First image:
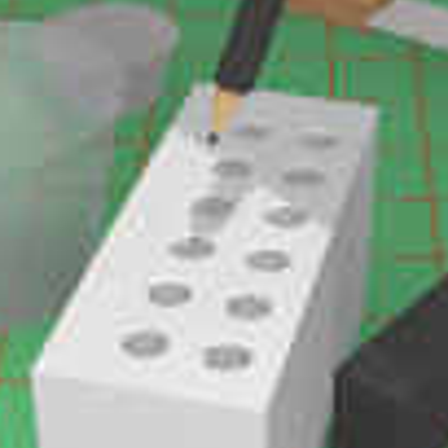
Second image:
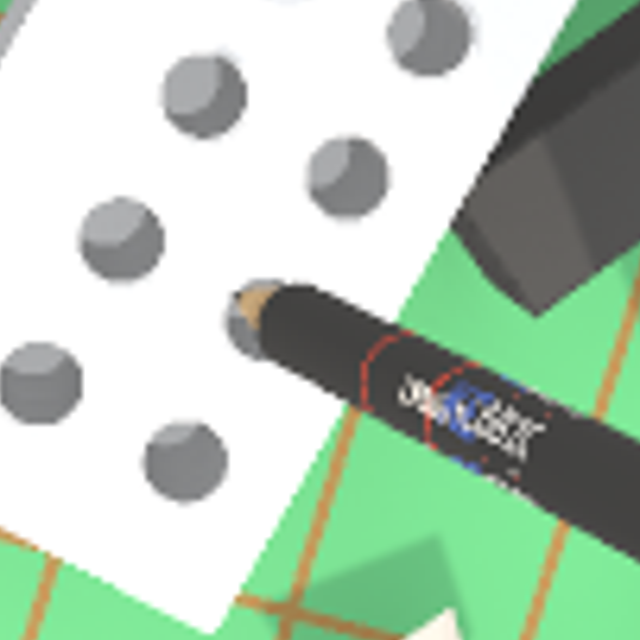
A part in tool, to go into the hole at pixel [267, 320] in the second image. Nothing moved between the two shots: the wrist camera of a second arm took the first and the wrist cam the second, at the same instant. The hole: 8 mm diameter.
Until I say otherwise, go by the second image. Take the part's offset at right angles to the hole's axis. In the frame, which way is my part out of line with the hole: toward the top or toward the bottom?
top
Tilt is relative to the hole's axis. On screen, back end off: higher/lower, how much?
Lower, 4°
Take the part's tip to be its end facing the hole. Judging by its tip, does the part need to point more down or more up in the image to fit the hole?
down
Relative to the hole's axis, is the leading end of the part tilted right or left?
left
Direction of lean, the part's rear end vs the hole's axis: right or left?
right
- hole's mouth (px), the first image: (248, 303)
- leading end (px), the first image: (210, 146)
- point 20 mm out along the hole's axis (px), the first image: (249, 215)
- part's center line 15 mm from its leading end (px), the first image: (236, 75)
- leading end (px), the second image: (236, 294)
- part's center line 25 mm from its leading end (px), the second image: (355, 355)
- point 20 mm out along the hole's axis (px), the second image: (289, 351)
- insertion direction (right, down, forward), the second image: [-0.22, -0.15, 0.97]
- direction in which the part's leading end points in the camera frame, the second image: [-0.48, -0.21, 0.85]
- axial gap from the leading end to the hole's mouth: 31.7 mm
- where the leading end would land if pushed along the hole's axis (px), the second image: (207, 252)
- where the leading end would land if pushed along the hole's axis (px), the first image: (211, 288)
